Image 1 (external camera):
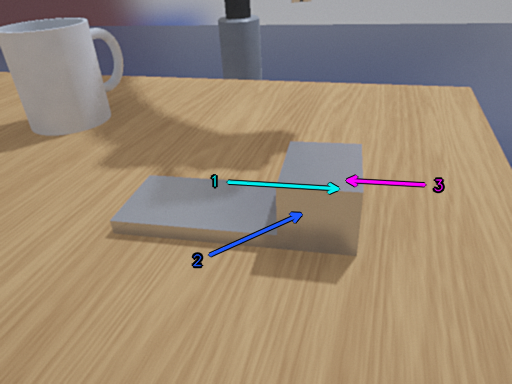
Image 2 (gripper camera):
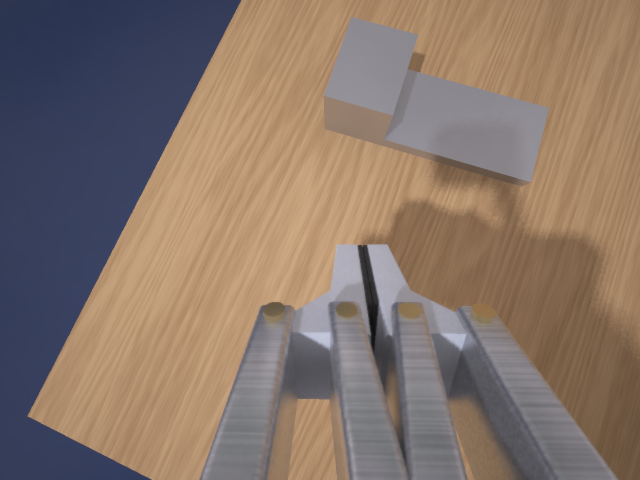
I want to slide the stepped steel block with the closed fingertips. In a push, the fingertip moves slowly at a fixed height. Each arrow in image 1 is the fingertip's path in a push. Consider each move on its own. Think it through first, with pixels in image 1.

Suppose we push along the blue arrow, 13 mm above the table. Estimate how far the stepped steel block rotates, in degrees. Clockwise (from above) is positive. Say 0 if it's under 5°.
Center of mass: (277, 199)
Path: (210, 254) to (300, 214)
Looking along the push, its line passes 19 mm right of the center of mass.
Pushing on the right turns it counterclockwise.
Answer: -18

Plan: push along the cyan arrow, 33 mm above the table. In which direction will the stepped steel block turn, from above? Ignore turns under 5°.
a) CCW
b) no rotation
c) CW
Center of mass: (277, 199)
Path: (228, 182) to (337, 188)
Looking along the push, its line passes 15 mm right of the center of mass.
Pushing on the right turns it counterclockwise.
Answer: a
